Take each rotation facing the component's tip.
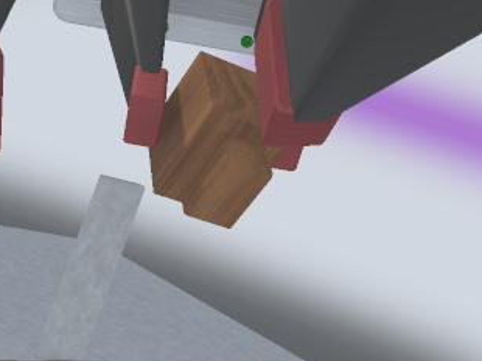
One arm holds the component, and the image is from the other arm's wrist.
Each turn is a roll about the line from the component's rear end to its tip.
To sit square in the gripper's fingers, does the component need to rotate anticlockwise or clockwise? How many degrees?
19° anticlockwise

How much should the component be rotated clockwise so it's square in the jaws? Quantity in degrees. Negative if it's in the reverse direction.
-19
